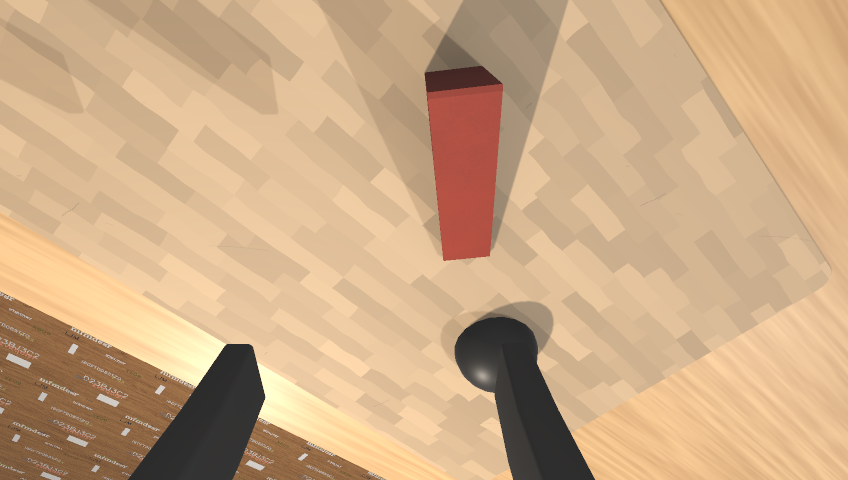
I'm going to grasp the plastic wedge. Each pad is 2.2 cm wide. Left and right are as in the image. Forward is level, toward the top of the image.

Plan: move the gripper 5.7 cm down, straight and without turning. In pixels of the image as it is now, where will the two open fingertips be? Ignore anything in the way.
(306, 262) and (472, 262)

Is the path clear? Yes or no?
Yes

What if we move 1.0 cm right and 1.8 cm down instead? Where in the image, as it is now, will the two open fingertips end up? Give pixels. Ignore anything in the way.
(310, 328) and (518, 327)
